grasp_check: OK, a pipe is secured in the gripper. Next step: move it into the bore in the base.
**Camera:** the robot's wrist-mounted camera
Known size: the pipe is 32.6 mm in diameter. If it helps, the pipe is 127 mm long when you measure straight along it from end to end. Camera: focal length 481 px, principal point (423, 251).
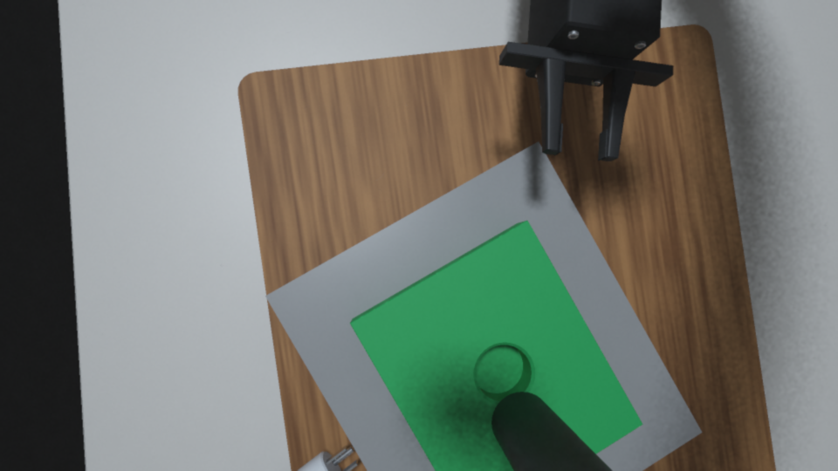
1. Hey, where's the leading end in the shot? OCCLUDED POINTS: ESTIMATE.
(521, 421)

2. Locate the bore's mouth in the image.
(504, 373)

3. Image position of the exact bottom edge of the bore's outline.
(504, 402)

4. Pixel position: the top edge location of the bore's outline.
(504, 345)

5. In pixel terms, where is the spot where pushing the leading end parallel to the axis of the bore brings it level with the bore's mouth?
(505, 402)

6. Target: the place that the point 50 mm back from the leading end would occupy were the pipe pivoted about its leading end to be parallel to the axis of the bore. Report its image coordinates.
(554, 460)

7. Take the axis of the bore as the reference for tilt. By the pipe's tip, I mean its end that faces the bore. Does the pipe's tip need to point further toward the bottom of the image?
Yes

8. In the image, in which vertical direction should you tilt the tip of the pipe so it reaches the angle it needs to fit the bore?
Down

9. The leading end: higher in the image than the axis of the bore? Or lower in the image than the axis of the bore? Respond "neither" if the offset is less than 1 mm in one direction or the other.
lower

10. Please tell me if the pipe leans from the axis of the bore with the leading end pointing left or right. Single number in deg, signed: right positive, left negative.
0
